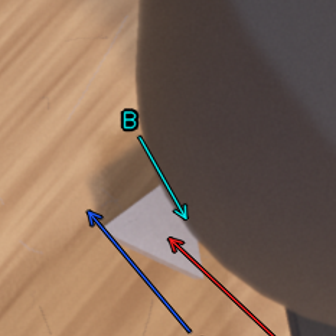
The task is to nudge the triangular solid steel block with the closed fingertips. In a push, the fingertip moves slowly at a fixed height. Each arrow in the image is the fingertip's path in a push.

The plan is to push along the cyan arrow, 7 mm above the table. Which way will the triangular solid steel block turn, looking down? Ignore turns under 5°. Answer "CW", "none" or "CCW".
CW
